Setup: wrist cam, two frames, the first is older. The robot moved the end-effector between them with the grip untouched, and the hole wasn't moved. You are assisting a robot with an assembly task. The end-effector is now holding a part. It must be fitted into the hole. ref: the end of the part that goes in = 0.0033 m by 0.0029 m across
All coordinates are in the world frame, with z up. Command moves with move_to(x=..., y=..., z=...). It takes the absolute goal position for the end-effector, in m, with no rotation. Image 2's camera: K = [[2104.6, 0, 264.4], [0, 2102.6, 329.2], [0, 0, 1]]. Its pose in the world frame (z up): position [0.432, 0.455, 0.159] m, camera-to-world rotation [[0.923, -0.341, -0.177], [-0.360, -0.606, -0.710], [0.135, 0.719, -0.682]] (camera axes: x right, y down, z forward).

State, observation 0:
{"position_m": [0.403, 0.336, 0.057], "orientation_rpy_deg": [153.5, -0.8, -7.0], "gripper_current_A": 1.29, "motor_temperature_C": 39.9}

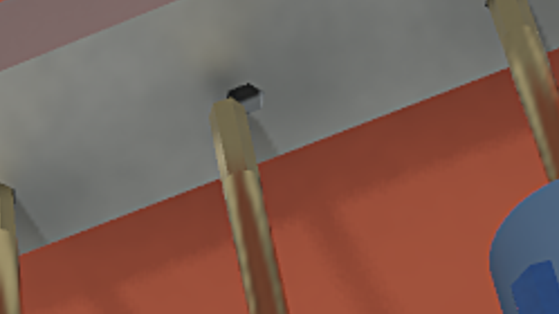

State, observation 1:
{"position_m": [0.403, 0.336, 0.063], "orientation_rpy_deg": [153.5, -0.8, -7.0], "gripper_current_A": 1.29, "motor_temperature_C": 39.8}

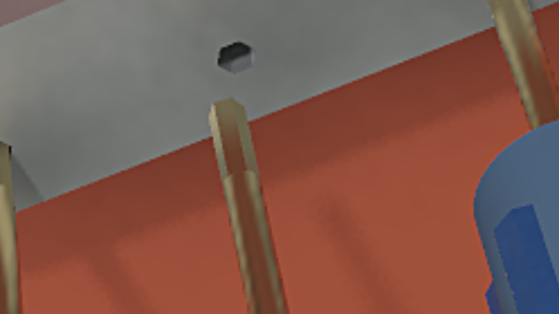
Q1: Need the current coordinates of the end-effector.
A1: [0.403, 0.336, 0.063]
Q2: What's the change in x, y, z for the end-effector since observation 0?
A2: [0.000, 0.000, 0.006]
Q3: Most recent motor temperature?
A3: 39.8 C
